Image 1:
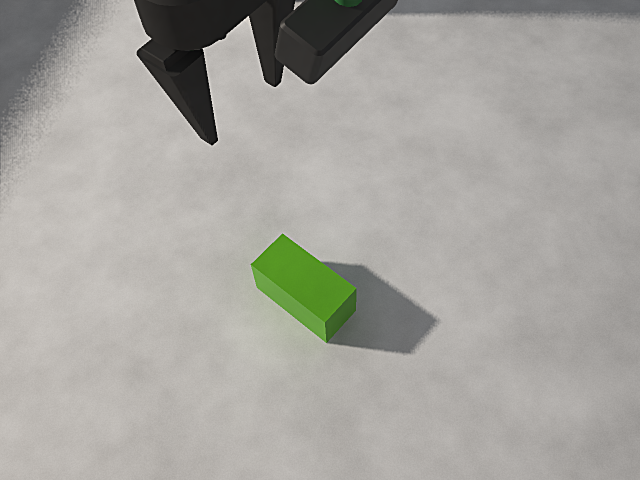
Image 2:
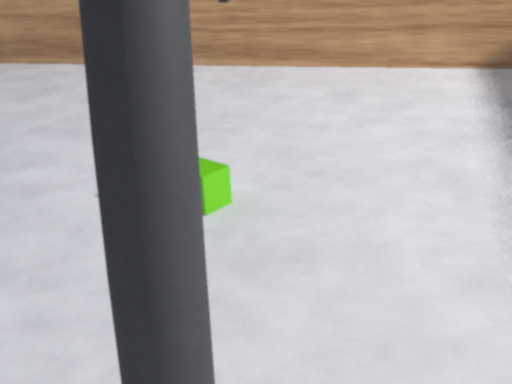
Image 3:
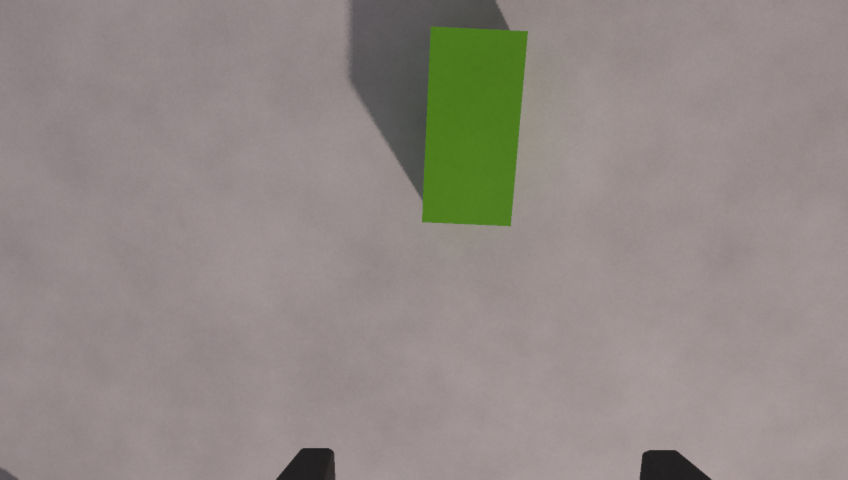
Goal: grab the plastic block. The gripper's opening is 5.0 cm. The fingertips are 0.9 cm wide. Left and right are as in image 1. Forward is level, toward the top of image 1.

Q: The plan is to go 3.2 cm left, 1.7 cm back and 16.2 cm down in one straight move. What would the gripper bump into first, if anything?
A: Nothing
